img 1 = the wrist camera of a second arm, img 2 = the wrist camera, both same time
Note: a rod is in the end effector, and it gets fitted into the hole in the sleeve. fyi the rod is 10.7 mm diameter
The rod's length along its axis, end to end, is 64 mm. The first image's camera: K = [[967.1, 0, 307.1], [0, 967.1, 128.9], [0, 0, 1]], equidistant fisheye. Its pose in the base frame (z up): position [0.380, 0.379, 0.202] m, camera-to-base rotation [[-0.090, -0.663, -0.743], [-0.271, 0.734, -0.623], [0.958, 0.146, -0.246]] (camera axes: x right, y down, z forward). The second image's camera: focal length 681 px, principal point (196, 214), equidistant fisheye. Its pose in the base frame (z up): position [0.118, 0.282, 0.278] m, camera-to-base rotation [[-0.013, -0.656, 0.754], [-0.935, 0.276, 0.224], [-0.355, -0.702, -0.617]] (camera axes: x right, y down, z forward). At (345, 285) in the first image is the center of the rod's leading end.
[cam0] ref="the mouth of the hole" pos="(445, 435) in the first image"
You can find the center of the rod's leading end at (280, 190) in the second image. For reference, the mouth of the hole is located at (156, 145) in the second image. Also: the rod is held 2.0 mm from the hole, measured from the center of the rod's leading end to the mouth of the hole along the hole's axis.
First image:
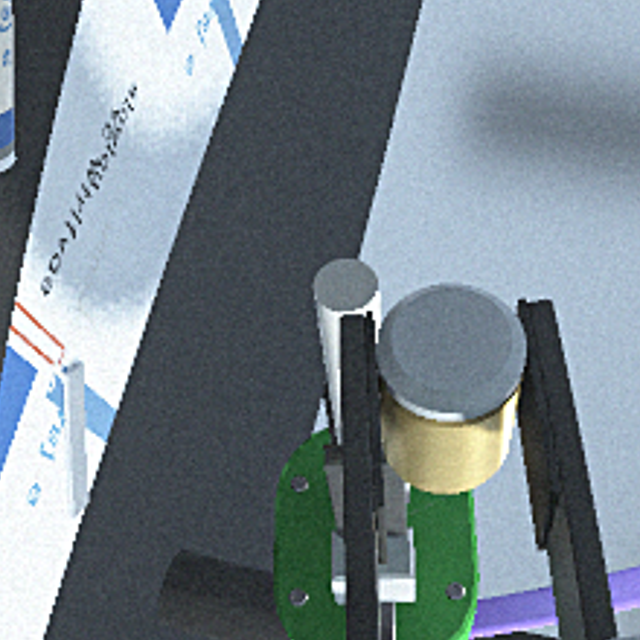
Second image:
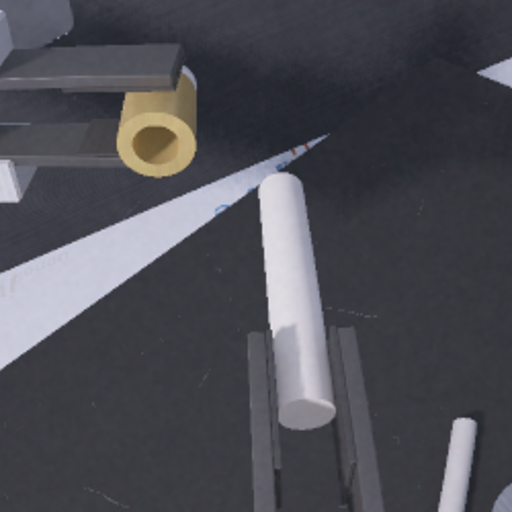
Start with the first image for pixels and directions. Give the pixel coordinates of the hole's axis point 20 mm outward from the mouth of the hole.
(441, 485)

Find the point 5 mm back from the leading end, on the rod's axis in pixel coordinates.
(347, 301)

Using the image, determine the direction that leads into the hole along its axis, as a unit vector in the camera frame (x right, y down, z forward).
[-0.09, -0.68, -0.72]

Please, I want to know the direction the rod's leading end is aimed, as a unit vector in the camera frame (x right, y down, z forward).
[-0.09, -0.68, -0.72]

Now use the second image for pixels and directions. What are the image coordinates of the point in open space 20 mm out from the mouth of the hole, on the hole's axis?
(150, 199)

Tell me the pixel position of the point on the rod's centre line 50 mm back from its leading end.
(300, 355)

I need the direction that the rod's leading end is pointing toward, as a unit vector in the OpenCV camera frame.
[0.01, -0.66, 0.75]

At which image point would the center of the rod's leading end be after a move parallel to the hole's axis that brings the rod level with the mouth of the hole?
(280, 184)

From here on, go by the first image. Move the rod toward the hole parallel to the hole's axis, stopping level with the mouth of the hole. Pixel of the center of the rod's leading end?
(344, 278)

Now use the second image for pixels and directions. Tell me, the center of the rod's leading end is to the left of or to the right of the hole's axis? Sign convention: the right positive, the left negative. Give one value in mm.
30

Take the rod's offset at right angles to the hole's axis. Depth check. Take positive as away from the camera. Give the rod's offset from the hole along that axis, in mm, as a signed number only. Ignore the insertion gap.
+13

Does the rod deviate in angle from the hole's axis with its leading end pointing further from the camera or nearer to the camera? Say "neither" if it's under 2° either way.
neither

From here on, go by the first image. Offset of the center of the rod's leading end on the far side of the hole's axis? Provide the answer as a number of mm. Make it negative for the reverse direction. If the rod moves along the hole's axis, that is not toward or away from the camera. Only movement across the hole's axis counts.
29

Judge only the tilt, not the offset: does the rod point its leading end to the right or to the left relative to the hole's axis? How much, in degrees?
0°
